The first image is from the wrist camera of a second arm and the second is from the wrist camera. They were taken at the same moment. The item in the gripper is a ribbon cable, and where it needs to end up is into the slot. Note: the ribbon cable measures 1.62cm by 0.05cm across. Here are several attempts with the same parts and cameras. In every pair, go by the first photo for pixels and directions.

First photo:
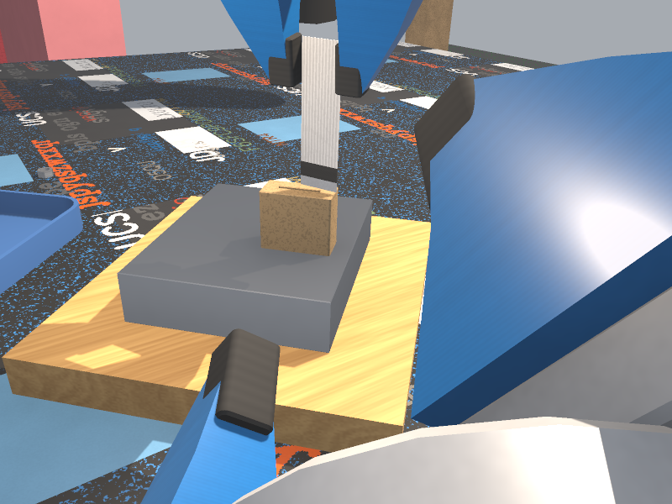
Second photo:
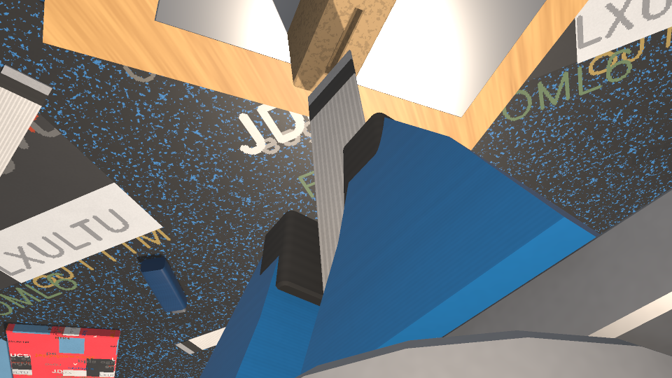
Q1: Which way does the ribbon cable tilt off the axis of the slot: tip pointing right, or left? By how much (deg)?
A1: 0 degrees
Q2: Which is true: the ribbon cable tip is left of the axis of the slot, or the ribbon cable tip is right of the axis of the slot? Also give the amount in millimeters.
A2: 7.8 mm right
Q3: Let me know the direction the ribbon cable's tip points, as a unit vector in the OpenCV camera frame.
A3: [-0.04, 0.87, 0.50]
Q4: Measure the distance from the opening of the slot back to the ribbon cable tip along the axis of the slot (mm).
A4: 1.4

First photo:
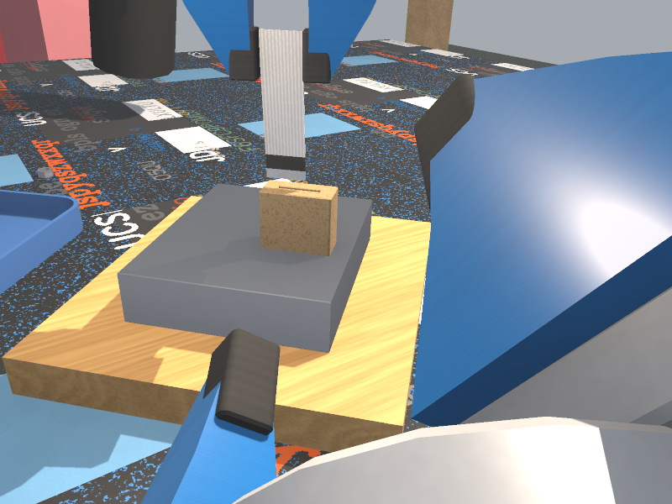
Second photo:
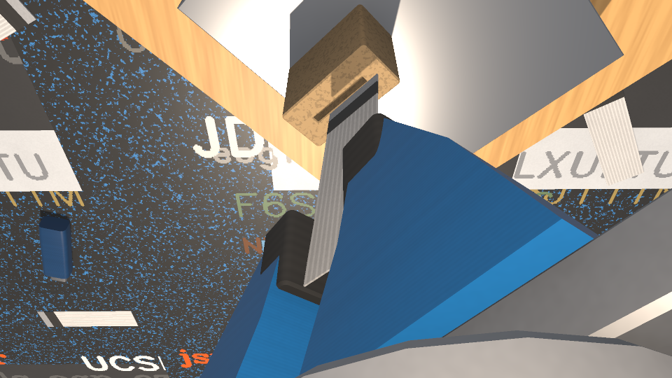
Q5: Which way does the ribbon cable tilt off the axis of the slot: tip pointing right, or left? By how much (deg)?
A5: 2 degrees right
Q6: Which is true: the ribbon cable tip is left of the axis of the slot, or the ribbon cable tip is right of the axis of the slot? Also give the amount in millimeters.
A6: 5.2 mm left
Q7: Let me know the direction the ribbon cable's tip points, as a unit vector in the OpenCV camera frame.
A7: [-0.01, 0.84, 0.54]
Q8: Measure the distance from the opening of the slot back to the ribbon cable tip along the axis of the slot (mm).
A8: 4.0
